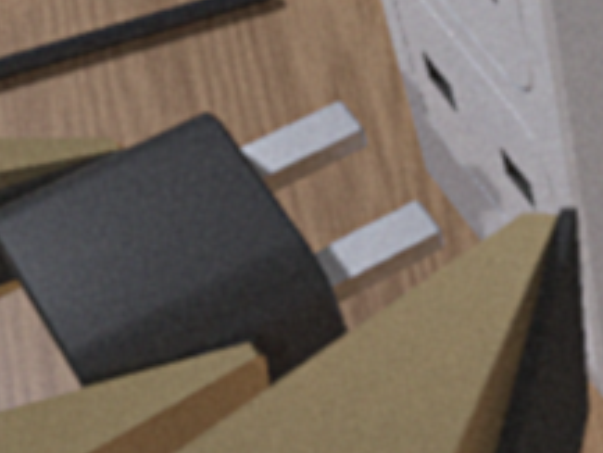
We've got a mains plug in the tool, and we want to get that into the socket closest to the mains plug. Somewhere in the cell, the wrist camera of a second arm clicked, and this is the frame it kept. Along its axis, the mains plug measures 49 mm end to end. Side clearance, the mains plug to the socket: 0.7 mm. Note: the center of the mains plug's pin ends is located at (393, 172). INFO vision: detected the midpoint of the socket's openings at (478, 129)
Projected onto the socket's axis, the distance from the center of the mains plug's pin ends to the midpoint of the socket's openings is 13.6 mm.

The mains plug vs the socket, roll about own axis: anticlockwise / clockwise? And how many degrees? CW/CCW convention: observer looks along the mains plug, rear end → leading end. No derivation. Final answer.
0°

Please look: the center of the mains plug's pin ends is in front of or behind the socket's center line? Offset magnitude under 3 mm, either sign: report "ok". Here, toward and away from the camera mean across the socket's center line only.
ok

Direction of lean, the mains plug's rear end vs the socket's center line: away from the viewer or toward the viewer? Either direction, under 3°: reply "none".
none

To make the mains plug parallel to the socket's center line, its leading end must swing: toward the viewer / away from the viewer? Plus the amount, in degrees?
0°

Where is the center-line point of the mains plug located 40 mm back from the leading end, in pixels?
(123, 308)

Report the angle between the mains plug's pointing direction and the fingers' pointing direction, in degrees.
10°

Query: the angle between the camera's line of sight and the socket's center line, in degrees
76°

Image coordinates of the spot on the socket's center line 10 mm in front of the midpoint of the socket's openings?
(415, 160)

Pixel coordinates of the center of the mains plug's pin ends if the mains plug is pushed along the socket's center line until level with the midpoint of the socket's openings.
(478, 129)

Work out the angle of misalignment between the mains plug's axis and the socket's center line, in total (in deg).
0°
